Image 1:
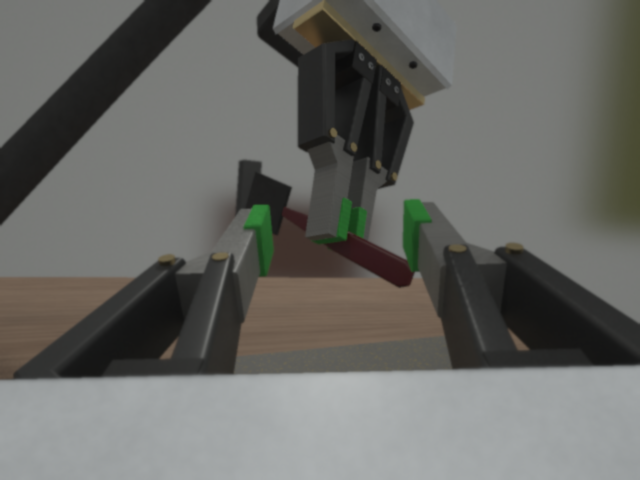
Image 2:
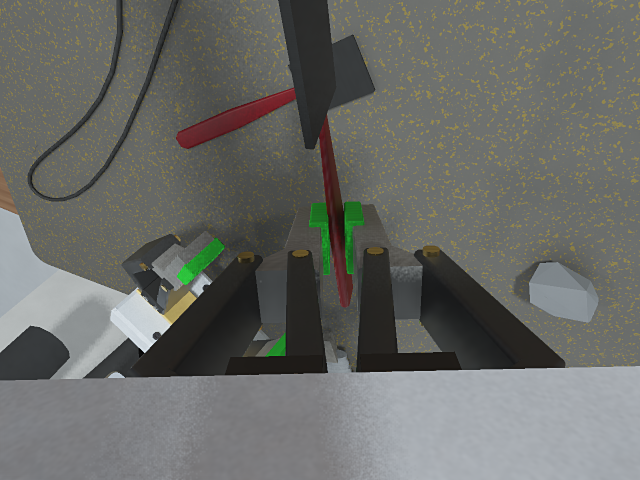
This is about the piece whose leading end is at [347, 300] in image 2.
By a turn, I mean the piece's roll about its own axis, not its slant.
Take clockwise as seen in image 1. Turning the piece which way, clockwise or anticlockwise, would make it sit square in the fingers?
clockwise
